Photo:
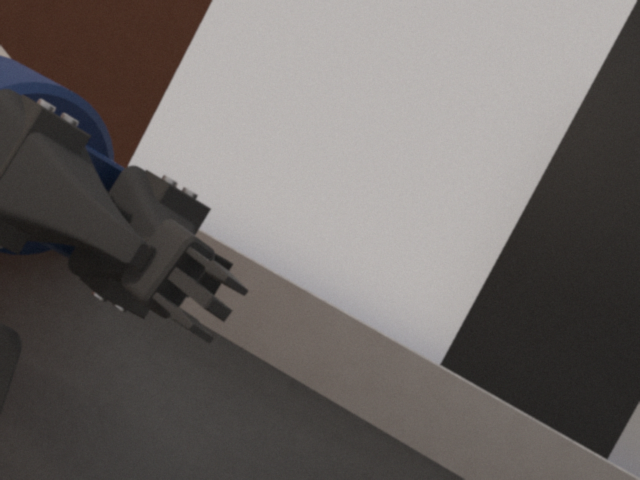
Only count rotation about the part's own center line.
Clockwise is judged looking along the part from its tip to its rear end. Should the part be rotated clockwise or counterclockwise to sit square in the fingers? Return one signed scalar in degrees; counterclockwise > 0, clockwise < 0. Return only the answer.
+5
